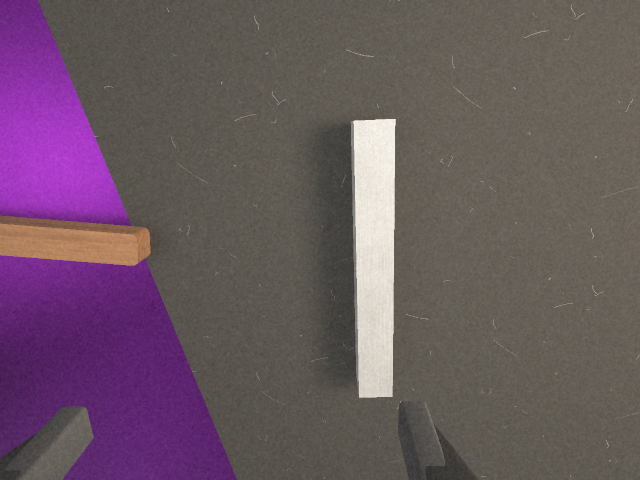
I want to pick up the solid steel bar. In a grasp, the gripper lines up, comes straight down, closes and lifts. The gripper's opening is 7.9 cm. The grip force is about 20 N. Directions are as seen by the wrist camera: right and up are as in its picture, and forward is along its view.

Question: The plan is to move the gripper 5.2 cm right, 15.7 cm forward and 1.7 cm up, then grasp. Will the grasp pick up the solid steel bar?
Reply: Yes
